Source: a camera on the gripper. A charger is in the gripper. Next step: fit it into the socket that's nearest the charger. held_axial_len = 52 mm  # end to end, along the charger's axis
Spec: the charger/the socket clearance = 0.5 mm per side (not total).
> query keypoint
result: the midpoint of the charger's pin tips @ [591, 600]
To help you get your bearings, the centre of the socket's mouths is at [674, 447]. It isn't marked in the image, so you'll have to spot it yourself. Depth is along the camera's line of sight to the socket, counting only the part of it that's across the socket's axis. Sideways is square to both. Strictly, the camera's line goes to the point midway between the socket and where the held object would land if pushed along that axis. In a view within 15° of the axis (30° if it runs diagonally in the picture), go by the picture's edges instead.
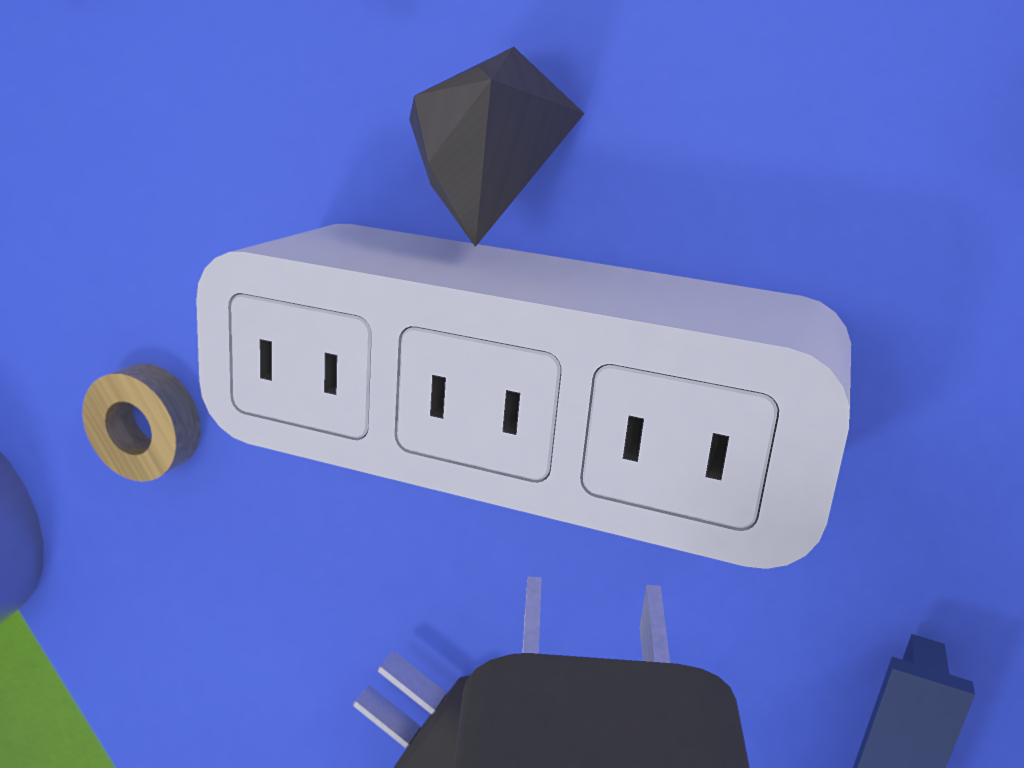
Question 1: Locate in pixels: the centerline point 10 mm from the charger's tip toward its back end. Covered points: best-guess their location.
[593, 672]
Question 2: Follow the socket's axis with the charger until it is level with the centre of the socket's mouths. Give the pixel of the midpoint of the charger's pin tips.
[665, 457]
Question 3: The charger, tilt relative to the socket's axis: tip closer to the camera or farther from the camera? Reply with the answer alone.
Closer
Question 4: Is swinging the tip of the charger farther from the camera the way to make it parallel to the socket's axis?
Yes
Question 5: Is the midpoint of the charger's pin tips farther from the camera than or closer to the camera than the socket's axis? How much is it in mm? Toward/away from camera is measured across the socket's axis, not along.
2.1 mm farther
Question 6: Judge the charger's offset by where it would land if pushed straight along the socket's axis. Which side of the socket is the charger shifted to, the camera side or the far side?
The far side, 2.1 mm.
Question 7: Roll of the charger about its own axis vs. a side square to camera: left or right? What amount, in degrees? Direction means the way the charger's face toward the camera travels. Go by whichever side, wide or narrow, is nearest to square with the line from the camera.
6° right
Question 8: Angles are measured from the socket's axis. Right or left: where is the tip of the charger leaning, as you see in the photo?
left
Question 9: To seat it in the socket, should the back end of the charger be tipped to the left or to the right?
left
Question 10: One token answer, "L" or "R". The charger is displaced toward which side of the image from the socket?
L
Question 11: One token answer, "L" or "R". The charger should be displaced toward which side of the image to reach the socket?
R
